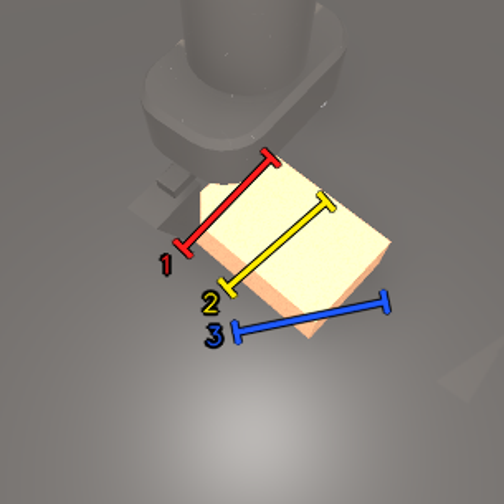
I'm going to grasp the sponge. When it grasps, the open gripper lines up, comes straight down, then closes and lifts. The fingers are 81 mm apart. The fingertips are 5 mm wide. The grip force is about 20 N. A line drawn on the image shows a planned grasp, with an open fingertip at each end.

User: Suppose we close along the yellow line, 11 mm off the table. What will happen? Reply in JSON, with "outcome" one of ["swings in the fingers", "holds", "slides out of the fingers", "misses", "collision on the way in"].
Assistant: {"outcome": "holds"}
